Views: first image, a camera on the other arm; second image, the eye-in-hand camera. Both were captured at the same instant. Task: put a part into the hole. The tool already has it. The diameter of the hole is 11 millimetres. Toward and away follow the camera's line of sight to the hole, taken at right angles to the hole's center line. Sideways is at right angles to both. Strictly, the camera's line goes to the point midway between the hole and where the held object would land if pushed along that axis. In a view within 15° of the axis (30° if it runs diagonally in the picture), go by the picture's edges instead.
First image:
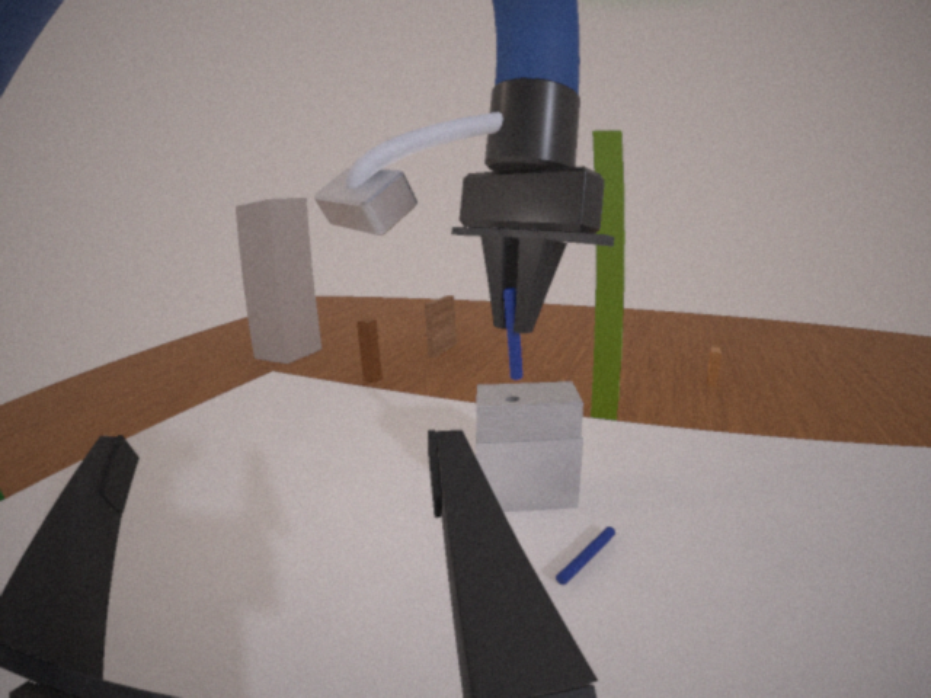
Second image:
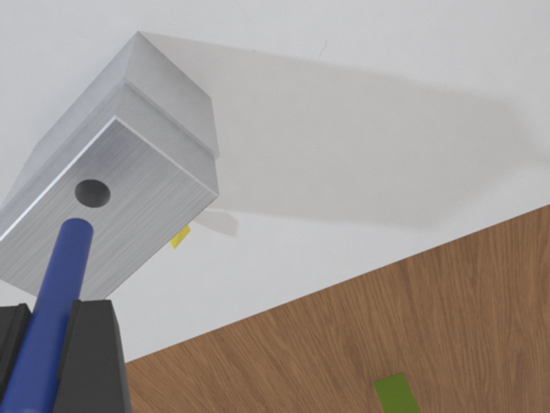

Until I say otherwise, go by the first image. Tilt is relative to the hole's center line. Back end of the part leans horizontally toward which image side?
Left
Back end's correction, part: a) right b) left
a
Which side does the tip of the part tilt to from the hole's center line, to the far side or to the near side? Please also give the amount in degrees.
1° to the far side
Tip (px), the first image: [516, 378]
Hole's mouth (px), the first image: [512, 398]
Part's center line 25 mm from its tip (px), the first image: [514, 345]
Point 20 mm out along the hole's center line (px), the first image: [512, 373]
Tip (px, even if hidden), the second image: [77, 228]
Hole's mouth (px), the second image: [92, 193]
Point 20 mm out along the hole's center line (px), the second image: [82, 230]
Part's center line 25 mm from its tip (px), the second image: [62, 284]
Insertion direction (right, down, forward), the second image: [-0.17, -0.56, 0.81]
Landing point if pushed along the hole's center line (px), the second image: [86, 199]
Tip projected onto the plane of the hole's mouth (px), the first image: [516, 398]
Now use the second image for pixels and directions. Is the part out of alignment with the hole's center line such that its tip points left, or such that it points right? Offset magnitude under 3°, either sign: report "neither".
neither
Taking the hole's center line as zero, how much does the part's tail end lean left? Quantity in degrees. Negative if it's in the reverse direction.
-1
